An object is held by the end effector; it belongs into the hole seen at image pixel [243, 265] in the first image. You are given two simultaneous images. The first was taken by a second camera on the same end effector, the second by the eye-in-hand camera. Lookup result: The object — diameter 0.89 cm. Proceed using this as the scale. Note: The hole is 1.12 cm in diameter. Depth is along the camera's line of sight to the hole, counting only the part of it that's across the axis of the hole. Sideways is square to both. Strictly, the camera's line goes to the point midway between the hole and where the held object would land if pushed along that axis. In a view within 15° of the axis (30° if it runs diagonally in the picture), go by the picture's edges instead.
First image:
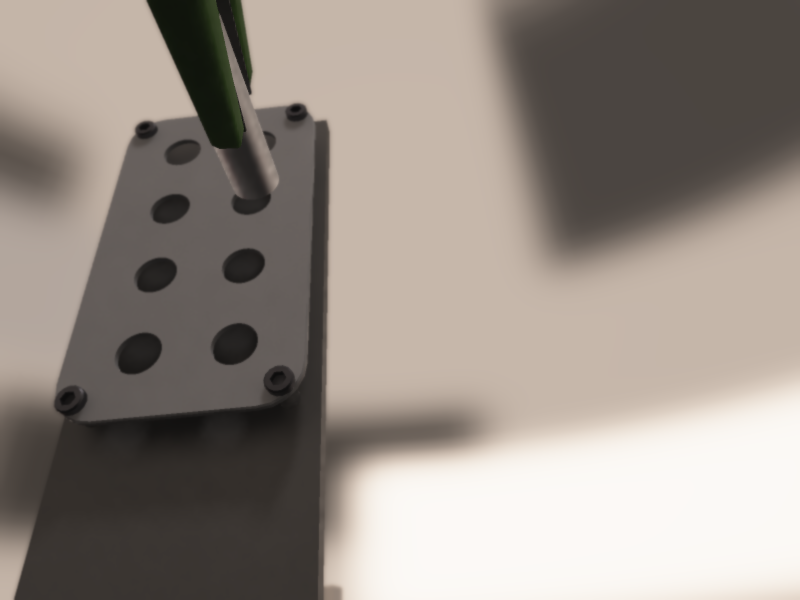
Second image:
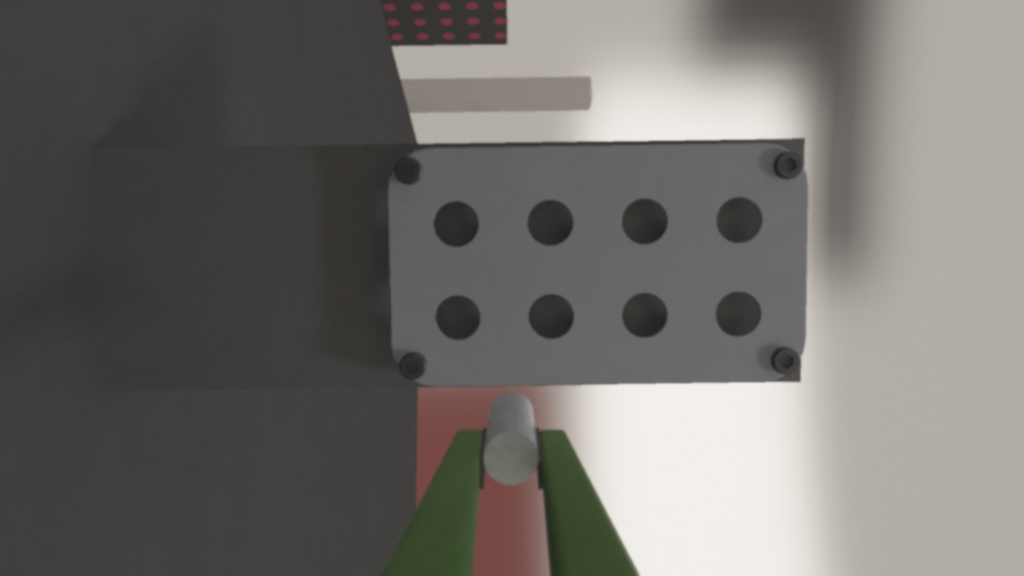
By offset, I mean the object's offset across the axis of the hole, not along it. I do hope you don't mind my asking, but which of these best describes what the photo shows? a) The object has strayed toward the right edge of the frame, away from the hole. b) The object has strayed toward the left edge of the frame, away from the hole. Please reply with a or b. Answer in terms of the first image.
a
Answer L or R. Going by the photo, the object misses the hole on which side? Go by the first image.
R
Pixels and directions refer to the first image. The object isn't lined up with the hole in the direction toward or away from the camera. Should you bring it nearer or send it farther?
Farther
